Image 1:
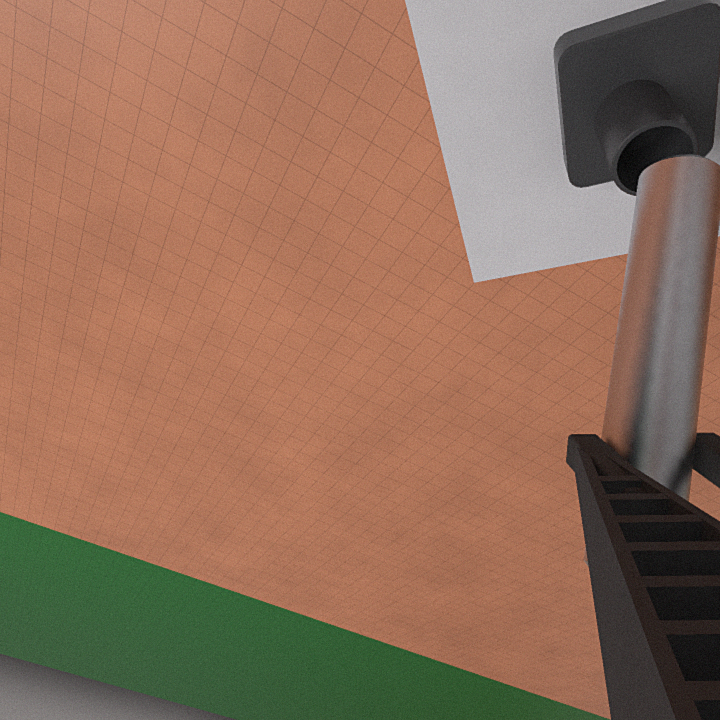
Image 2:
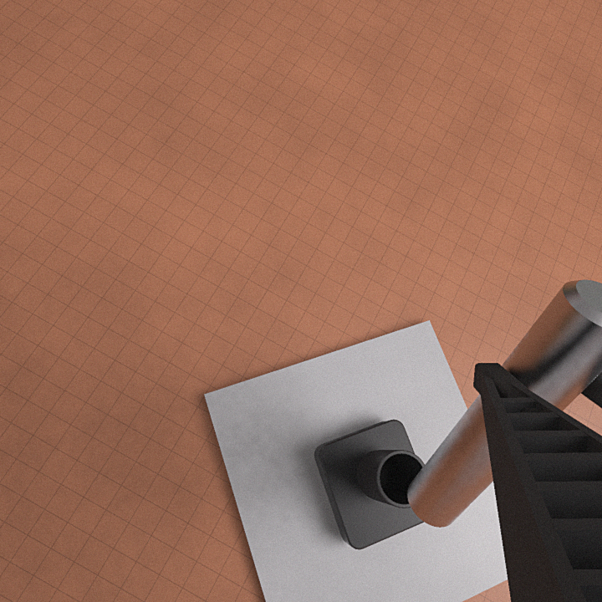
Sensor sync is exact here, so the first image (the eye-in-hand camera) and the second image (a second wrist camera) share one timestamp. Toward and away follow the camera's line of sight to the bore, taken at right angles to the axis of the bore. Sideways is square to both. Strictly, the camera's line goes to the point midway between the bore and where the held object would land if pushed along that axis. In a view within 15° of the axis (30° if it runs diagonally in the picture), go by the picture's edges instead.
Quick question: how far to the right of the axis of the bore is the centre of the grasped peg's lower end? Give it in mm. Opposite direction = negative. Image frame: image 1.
4.1
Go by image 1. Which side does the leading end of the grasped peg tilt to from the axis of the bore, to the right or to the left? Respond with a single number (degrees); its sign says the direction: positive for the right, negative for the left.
26
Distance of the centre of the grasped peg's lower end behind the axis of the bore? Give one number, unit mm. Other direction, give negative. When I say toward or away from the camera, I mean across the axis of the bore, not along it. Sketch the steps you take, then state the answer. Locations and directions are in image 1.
Image 1: leading end at (681, 172), bore at (654, 160)
Image 2: leading end at (429, 503), bore at (403, 478)
Let g be the gap along the axis, d the offset away from image 1's camera, and s the offset to the right in image 1
s ≈ 4.1 mm
In image 1 it looks 5.8 mm out along the axis: 0.51 g + 0.86 d - 0.02 s = 5.8
In image 2 it looks 10.1 mm out along the axis: 0.34 g - 0.72 d - 0.6 s = 10.1
Solving: g = 22.8 mm, d = -6.7 mm
=> -6.7
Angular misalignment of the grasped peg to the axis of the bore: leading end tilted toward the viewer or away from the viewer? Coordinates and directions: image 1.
toward
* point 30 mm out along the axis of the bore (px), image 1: (681, 214)
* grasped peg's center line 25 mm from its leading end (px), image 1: (669, 262)
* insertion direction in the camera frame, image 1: [0.14, -0.71, 0.69]
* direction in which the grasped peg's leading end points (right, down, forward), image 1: [0.23, -0.95, 0.21]
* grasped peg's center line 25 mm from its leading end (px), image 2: (460, 468)
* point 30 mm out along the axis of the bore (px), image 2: (432, 483)
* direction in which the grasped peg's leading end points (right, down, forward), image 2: [-0.23, 0.74, 0.64]
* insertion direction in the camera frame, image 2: [-0.14, 0.29, 0.95]
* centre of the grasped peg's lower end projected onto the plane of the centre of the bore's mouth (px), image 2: (407, 498)
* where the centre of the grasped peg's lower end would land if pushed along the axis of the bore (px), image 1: (659, 134)
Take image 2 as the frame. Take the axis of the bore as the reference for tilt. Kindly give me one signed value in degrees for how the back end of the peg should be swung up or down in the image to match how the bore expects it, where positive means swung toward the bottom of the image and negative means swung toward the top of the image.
+32°
